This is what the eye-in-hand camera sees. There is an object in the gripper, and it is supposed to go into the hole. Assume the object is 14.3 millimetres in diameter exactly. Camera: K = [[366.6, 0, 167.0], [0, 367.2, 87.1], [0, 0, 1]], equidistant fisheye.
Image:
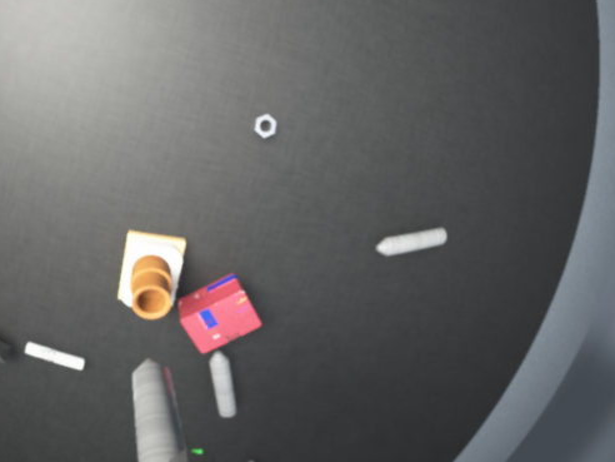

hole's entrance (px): [151, 303]
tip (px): [150, 362]
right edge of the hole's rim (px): [165, 303]
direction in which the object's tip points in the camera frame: [-0.11, 0.01, 0.99]
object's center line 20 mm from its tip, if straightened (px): [150, 394]
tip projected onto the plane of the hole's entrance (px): [149, 302]

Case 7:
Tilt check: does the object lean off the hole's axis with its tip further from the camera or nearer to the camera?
nearer

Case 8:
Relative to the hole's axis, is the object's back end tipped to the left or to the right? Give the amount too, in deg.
4 degrees right

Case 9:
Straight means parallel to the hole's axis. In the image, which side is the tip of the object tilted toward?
Left
